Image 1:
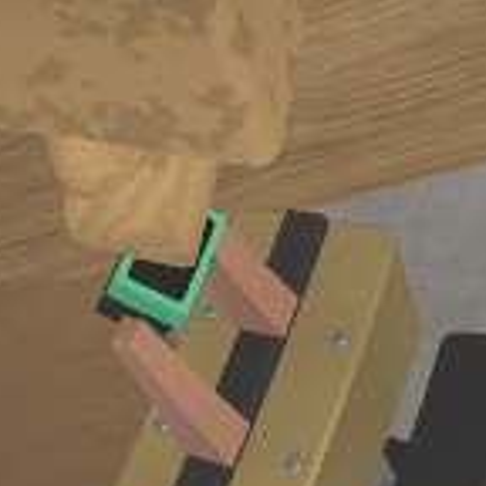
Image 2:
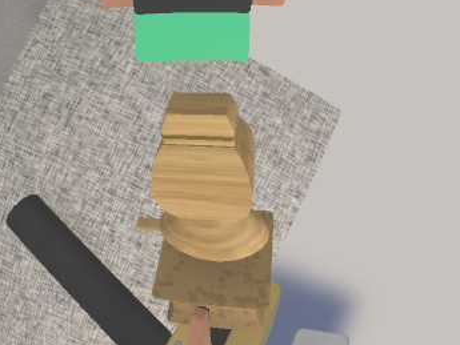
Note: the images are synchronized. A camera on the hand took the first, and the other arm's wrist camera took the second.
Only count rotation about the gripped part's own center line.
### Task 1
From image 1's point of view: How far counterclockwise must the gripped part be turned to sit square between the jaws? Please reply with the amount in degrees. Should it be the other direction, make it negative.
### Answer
16
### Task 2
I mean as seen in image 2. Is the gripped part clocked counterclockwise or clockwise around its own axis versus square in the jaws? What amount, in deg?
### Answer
Counterclockwise, 16°
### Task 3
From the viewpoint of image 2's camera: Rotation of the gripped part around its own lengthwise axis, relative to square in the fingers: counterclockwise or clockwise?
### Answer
Counterclockwise
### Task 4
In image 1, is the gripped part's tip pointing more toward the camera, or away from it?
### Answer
Away
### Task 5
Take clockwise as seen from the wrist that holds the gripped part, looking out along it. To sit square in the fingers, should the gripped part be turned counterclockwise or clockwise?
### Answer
Counterclockwise
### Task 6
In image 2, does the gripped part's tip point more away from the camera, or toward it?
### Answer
Toward
